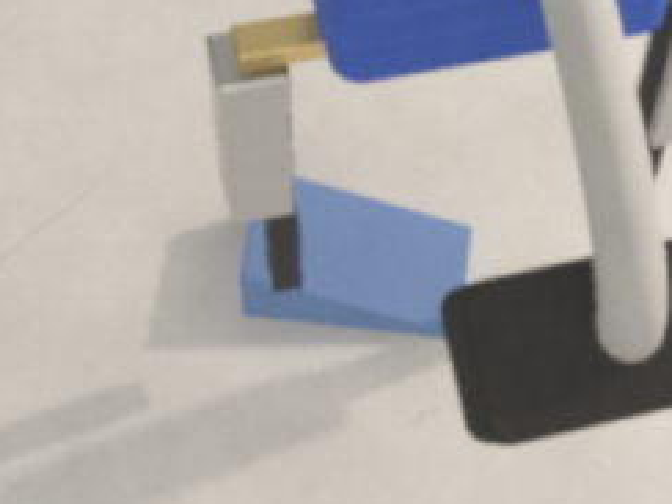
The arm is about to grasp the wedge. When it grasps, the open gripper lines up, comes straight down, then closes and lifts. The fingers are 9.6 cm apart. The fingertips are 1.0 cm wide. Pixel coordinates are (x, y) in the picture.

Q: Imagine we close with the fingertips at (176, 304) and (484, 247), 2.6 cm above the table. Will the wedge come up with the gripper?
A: No.
